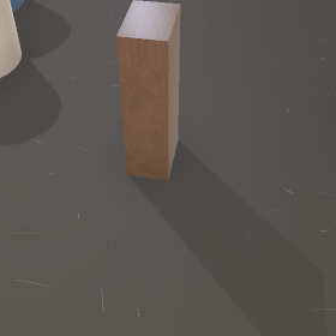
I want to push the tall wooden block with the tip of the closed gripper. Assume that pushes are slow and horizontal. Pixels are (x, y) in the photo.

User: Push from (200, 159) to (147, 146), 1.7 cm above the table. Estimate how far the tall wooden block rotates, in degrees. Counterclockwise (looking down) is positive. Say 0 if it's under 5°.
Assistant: -31
